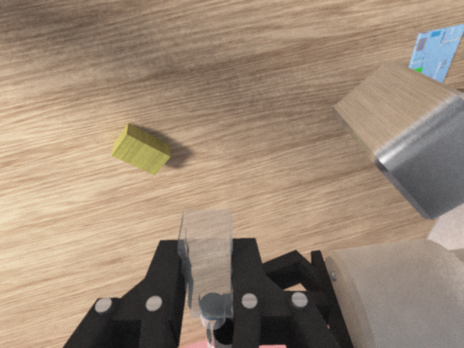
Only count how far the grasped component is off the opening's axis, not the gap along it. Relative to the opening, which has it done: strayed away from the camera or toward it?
away

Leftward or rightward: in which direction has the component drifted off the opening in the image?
Leftward

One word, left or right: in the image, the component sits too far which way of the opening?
left
